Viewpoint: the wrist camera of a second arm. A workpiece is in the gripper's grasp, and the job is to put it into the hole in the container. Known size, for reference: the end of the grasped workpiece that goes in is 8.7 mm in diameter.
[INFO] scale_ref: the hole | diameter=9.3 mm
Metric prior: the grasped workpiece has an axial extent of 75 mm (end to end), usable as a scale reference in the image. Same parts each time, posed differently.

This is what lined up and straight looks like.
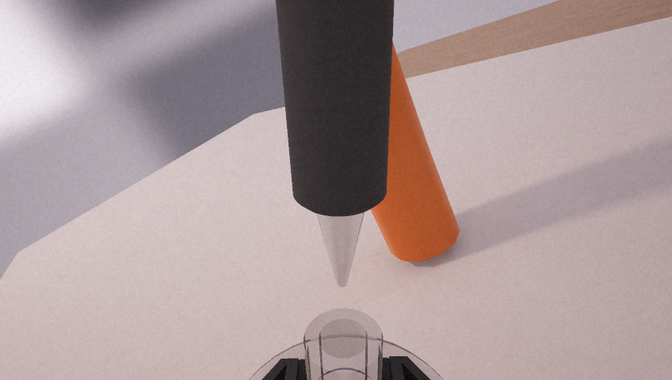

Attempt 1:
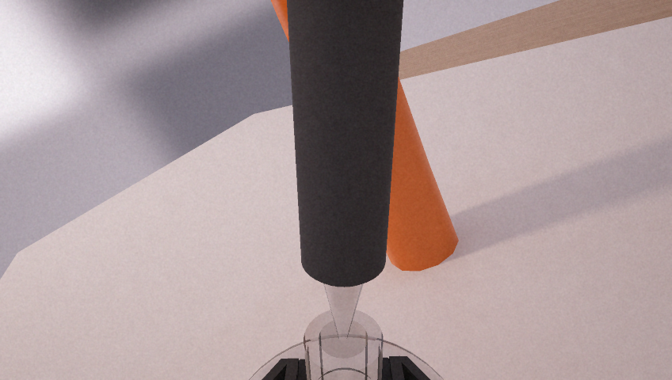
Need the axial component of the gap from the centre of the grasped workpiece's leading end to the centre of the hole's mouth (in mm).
0 mm

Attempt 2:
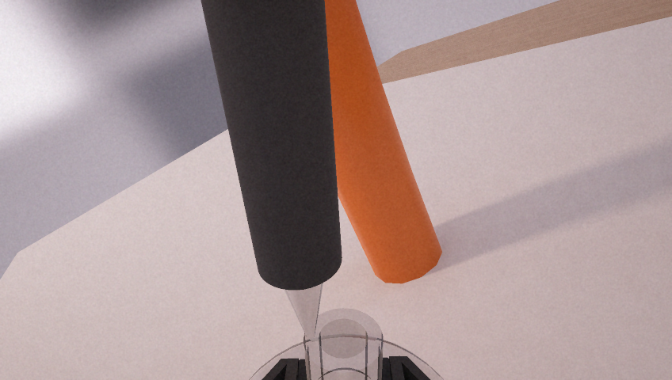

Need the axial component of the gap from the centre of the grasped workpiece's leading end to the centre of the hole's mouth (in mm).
0 mm

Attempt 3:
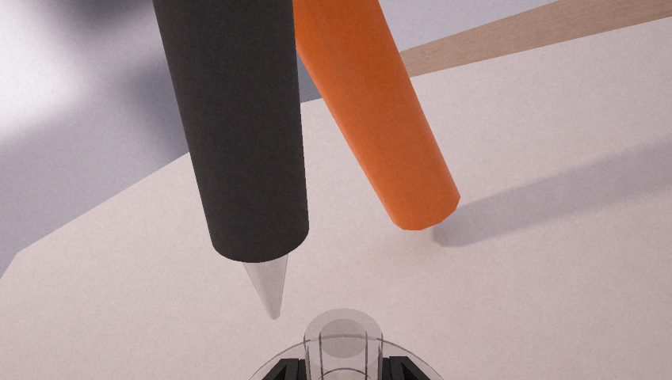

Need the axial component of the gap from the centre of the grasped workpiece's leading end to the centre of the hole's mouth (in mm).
9 mm

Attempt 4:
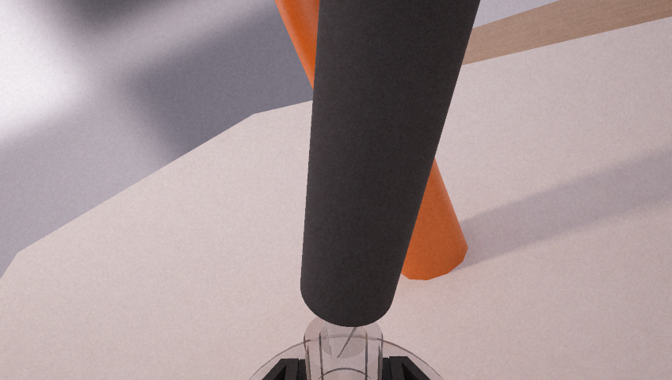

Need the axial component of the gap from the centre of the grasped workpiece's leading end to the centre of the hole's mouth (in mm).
1 mm

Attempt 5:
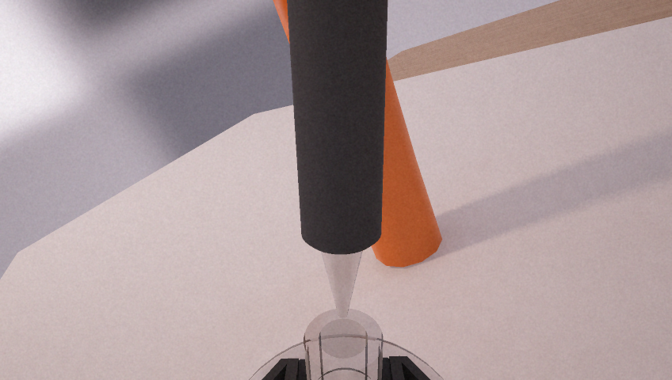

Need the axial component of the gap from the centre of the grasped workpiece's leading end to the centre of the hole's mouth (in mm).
2 mm

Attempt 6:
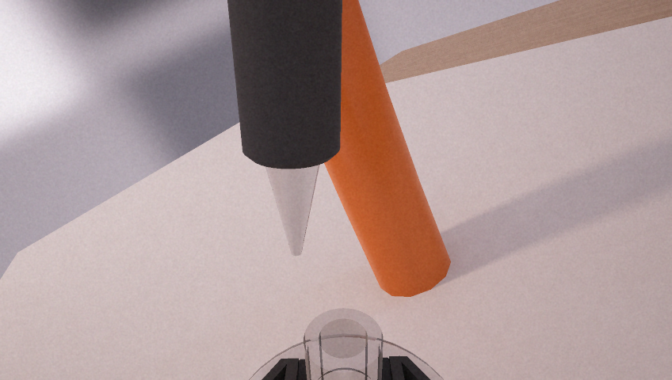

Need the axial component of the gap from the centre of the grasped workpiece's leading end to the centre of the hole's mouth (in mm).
20 mm

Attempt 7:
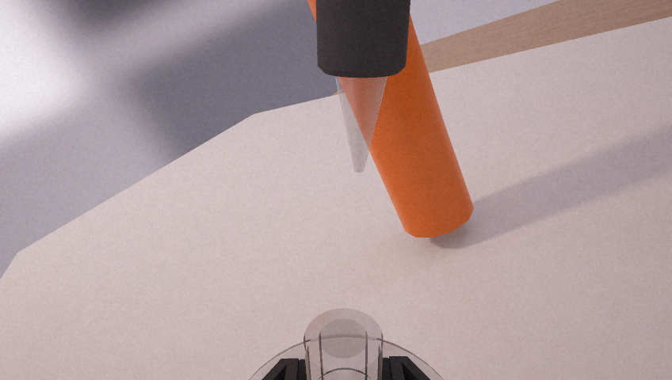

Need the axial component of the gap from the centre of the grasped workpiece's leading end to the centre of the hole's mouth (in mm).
29 mm
